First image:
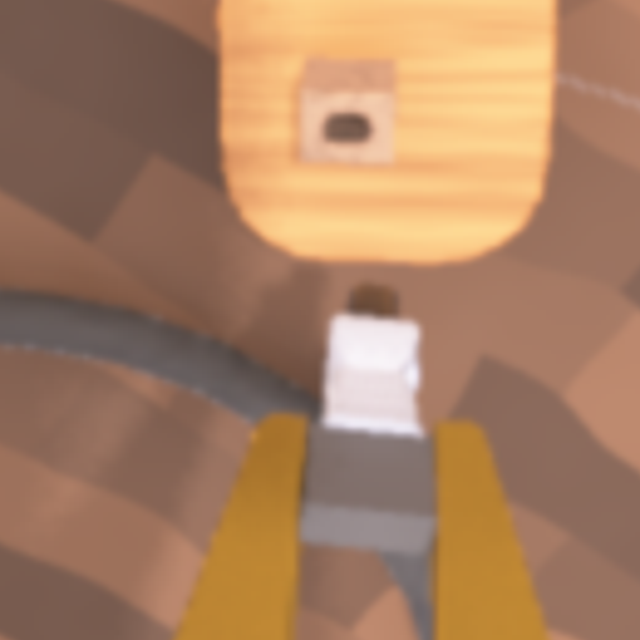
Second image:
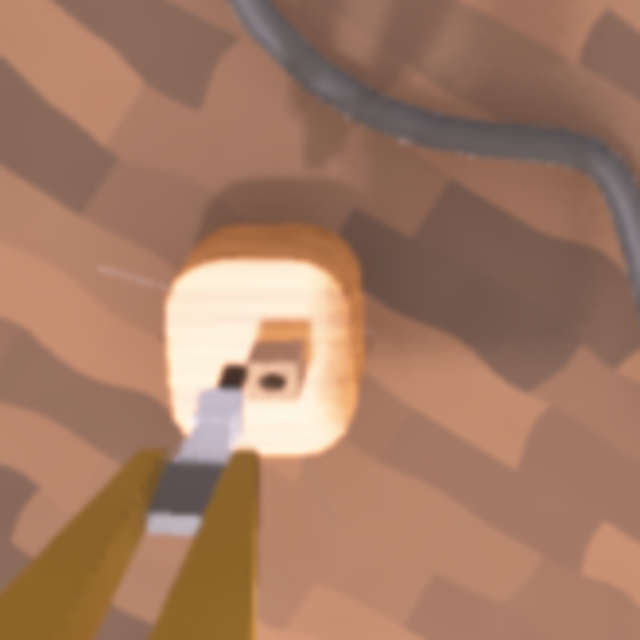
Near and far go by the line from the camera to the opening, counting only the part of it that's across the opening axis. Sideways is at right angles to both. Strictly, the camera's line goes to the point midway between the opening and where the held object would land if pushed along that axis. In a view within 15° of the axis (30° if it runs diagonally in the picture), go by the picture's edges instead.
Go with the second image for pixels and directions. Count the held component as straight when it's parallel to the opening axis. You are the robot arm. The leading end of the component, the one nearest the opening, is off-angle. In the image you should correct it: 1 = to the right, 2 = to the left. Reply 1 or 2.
1
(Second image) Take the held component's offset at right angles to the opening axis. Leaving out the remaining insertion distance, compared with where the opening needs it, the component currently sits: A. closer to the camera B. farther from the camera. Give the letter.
A
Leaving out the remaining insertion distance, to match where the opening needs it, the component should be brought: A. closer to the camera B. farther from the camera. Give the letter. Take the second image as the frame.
B
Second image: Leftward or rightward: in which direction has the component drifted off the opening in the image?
Leftward
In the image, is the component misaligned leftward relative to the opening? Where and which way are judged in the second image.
Yes
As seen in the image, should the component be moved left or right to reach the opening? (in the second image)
Right
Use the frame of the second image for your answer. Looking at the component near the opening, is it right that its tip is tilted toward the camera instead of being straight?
Yes
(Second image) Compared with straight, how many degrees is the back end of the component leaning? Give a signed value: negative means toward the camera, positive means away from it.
+4.6°
